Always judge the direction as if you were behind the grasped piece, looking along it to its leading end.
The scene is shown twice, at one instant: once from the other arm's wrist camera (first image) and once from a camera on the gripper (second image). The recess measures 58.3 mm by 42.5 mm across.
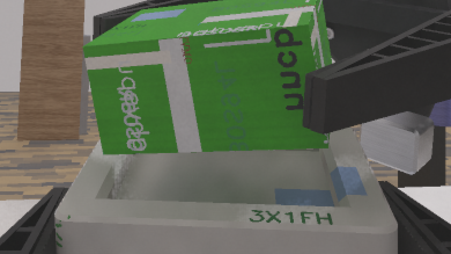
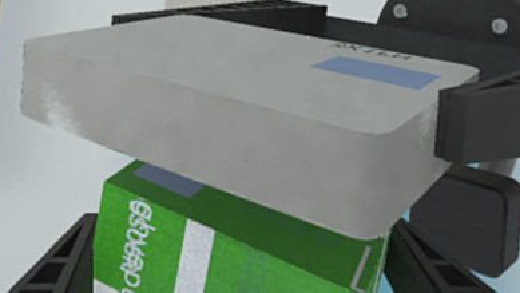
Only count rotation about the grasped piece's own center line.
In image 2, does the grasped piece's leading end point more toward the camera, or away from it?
toward
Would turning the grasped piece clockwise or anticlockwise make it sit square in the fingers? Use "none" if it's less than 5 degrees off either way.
clockwise
